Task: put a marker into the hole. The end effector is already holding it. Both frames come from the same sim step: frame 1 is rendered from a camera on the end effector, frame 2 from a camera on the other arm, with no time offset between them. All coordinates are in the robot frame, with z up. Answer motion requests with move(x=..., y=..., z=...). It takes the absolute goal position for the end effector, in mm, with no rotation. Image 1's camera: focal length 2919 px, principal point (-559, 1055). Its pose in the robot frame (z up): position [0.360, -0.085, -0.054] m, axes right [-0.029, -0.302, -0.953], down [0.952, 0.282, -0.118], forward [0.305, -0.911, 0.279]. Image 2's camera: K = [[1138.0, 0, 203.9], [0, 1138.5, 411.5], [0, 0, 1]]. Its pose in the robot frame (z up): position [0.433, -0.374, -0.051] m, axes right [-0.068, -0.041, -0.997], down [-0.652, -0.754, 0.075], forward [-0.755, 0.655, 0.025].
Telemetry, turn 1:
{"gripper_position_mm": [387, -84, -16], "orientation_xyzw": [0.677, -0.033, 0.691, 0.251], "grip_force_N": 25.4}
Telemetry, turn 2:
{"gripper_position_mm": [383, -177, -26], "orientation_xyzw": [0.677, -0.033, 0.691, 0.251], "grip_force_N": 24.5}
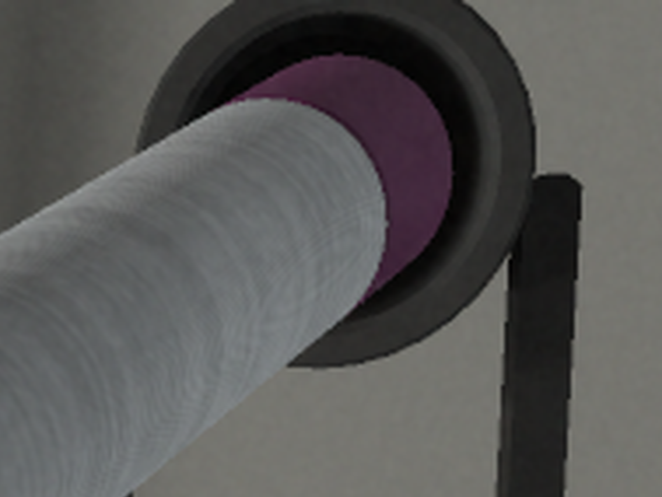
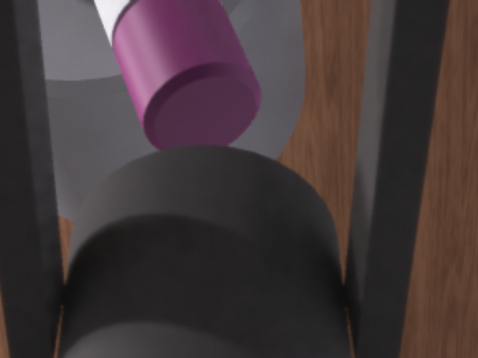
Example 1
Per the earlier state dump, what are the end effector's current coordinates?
[383, -177, -26]

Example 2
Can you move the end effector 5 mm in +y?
move(x=383, y=-172, z=-26)

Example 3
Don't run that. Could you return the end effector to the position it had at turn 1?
move(x=387, y=-84, z=-16)
